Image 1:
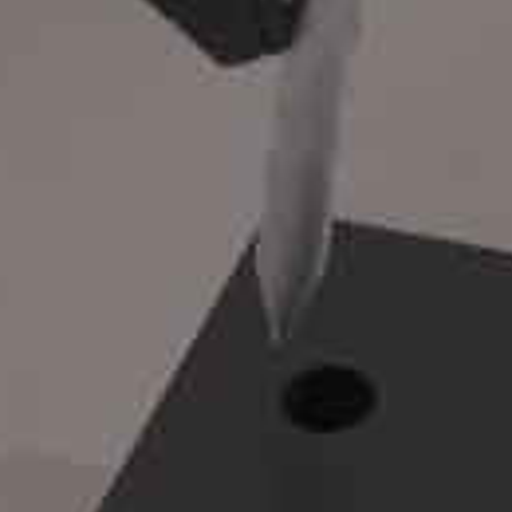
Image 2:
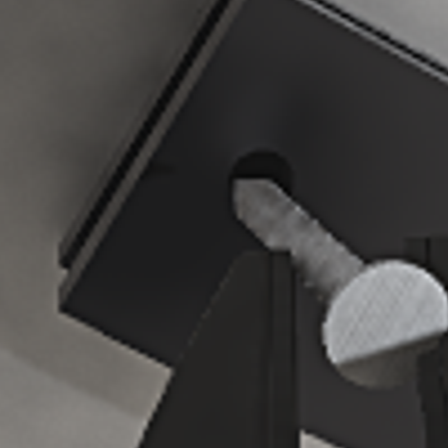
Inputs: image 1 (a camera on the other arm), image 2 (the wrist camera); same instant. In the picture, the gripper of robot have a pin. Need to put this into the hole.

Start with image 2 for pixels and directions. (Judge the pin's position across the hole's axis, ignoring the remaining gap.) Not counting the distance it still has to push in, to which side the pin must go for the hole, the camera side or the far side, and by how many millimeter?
To the far side, 2 mm.
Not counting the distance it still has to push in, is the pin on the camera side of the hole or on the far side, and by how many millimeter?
On the camera side, 2 mm.
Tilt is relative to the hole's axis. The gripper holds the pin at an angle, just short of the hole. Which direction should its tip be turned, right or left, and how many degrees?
Right, 10 degrees
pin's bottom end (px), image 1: (279, 346)
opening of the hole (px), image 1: (327, 399)
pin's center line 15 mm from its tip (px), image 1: (301, 180)
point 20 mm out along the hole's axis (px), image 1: (311, 187)
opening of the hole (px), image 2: (261, 181)
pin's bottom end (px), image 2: (237, 182)
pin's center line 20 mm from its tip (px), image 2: (293, 236)
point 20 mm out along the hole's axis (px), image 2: (284, 237)
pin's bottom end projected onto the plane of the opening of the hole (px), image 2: (233, 170)
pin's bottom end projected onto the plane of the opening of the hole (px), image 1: (283, 394)
